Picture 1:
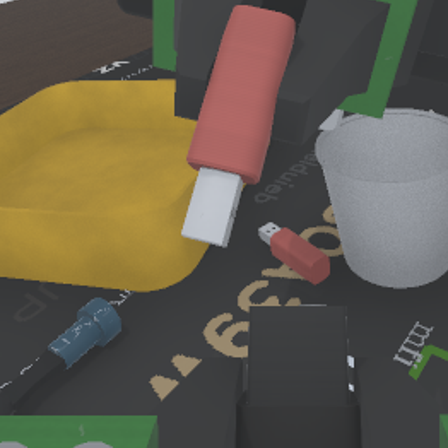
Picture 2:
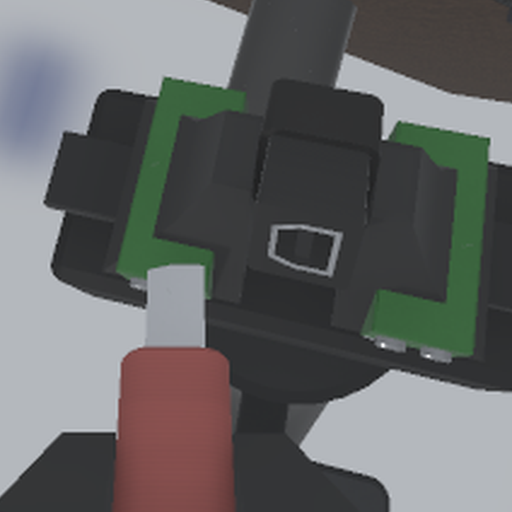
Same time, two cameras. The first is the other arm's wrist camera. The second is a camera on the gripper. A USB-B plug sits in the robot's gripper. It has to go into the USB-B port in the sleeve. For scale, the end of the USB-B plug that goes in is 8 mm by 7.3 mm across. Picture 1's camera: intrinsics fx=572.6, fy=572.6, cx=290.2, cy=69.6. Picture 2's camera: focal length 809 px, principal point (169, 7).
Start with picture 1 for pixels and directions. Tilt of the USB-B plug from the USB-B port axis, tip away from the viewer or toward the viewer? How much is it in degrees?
Away, 3.5 deg

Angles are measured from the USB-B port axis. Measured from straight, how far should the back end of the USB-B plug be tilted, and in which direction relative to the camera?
3.5°, away from the camera

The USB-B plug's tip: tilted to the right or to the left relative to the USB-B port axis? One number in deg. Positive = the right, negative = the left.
-13.3

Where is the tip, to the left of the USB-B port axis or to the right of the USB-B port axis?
Left

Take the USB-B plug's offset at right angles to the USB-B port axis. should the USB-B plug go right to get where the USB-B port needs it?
yes
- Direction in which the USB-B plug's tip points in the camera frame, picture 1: [-0.23, 0.92, -0.33]
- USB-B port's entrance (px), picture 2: (303, 247)
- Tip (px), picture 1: (203, 241)
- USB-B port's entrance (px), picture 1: (297, 306)
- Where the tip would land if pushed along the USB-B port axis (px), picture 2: (192, 218)
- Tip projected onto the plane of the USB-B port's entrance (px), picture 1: (200, 306)
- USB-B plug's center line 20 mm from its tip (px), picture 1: (234, 131)
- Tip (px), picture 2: (175, 280)
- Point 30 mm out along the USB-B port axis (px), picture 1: (296, 129)
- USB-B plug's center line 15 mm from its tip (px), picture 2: (174, 393)

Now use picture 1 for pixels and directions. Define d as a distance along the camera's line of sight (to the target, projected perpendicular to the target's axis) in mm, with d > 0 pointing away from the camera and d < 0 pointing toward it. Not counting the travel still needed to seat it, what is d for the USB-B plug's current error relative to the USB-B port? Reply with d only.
2.3

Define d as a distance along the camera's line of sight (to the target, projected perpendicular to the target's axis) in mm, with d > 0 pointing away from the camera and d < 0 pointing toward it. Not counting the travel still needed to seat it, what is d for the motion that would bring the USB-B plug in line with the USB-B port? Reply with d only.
-2.3
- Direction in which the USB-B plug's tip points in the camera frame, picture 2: [0.01, -0.65, 0.76]
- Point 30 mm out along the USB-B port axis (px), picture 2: (271, 466)
